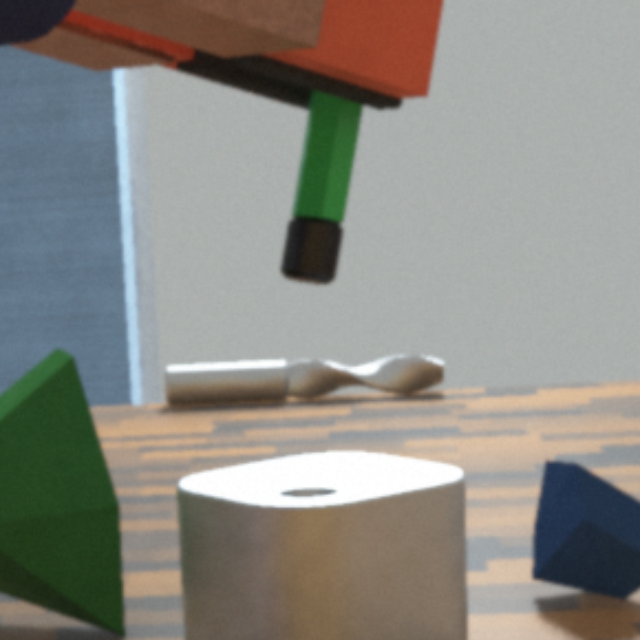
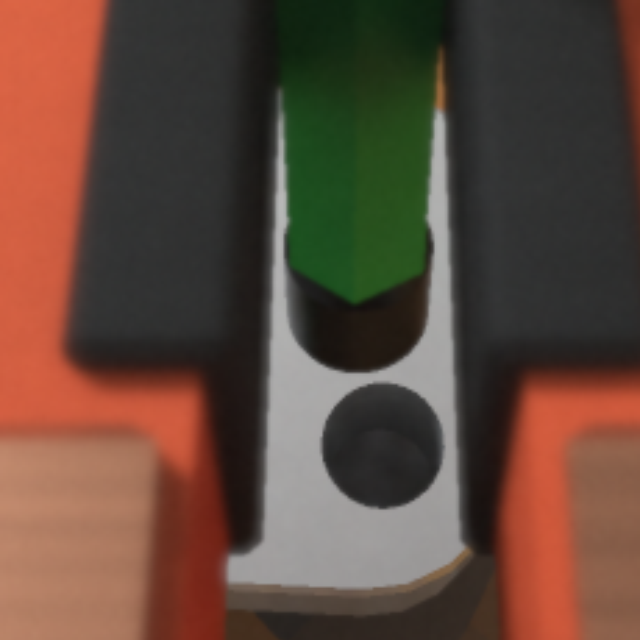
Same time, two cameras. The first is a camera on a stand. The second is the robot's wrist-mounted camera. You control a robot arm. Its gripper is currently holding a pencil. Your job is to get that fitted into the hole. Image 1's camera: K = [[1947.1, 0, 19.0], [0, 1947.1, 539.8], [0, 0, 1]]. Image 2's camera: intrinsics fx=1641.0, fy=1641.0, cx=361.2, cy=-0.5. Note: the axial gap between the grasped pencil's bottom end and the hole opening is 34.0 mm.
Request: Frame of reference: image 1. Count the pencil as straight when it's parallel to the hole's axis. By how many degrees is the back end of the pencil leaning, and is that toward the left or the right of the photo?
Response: 12°, toward the right.

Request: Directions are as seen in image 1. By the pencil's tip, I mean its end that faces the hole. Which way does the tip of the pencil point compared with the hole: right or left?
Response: Left

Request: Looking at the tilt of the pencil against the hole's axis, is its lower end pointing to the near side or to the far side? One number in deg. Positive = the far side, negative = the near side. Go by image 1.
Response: -10

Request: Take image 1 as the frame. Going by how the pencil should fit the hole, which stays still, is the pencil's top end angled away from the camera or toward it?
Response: The top end is angled 10 degrees away from the camera.

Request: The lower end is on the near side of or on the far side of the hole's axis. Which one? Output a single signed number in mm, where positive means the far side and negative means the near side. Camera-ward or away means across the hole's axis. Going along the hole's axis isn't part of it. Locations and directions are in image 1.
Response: 3.5

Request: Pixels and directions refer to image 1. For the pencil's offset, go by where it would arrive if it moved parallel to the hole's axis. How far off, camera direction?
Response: 3.5 mm too far from the camera.
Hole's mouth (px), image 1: (308, 492)
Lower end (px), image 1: (306, 281)
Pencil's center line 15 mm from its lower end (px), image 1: (322, 188)
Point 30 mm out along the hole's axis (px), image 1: (301, 308)
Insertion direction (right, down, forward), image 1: [0.07, 0.98, 0.20]
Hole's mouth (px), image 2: (383, 444)
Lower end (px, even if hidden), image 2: (357, 315)
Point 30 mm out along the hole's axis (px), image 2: (388, 376)
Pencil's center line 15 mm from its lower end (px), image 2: (359, 189)
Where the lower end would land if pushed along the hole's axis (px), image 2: (358, 406)
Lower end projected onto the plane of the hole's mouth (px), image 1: (314, 488)

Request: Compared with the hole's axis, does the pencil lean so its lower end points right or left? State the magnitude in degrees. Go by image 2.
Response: 0 degrees

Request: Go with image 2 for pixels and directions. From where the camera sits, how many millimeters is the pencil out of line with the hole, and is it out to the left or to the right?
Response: 2.0 mm, to the left

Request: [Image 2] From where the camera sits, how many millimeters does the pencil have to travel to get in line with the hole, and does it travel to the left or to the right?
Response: 2.0 mm, to the right

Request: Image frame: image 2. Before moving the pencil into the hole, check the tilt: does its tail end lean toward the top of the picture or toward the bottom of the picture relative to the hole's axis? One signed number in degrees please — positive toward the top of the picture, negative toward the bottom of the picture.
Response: 15

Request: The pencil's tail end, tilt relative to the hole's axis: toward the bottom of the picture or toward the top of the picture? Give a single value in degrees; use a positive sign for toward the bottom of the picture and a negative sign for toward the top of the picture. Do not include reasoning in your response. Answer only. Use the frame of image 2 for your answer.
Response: -15
